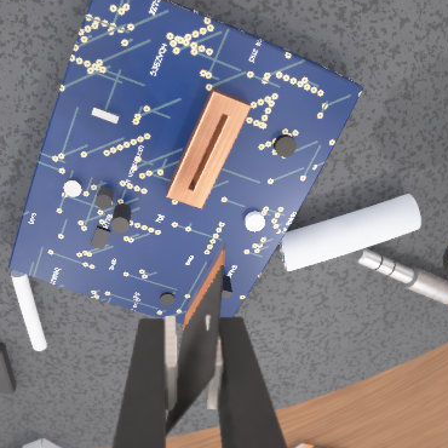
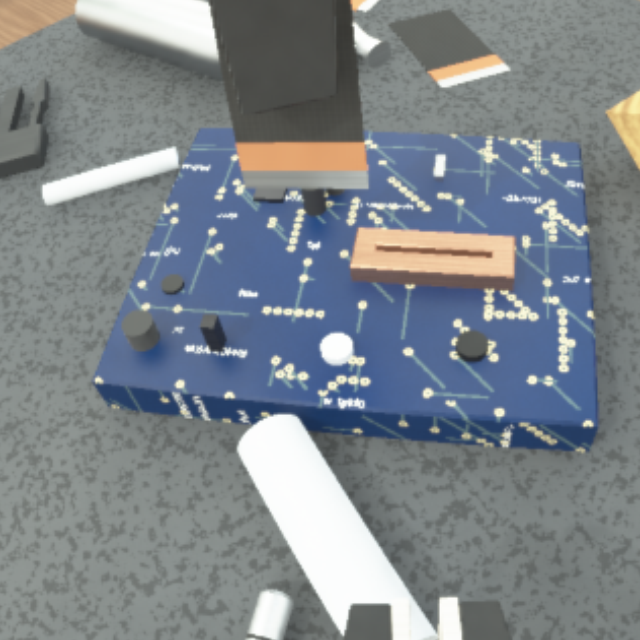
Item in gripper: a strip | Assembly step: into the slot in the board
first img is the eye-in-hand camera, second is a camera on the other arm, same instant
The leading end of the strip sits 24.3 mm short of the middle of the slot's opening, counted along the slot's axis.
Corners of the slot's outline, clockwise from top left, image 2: (376, 243), (492, 250), (492, 256), (375, 249)
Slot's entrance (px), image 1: (207, 154)
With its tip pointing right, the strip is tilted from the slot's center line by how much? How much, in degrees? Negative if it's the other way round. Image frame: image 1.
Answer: 8
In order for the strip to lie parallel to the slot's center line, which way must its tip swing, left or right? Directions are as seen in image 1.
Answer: Left
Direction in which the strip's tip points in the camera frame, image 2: [0.06, 0.74, 0.67]
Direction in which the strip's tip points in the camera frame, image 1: [0.14, -0.31, 0.94]
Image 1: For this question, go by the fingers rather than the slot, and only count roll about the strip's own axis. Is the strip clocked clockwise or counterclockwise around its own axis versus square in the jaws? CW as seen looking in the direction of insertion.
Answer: Clockwise
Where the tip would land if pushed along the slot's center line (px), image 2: (320, 270)
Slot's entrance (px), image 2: (433, 250)
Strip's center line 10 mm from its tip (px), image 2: (298, 141)
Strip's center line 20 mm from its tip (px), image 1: (198, 327)
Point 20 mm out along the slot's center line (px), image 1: (214, 186)
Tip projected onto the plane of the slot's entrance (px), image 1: (199, 227)
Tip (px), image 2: (305, 187)
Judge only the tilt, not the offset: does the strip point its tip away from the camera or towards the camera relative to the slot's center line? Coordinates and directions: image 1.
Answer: Away
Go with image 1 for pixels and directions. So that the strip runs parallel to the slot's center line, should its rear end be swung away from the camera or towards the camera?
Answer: Away
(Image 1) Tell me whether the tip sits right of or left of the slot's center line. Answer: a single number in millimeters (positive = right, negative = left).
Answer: -5.6
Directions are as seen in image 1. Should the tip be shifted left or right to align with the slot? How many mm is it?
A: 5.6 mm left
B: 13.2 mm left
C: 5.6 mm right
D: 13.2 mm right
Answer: C
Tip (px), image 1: (205, 276)
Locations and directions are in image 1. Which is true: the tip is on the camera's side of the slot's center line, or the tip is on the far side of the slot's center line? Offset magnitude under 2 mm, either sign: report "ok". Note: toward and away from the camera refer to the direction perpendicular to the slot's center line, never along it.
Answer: Far side
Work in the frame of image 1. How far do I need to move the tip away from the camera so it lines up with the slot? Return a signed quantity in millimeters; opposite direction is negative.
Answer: -24.1
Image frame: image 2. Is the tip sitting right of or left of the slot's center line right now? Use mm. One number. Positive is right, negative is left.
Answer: -24.5
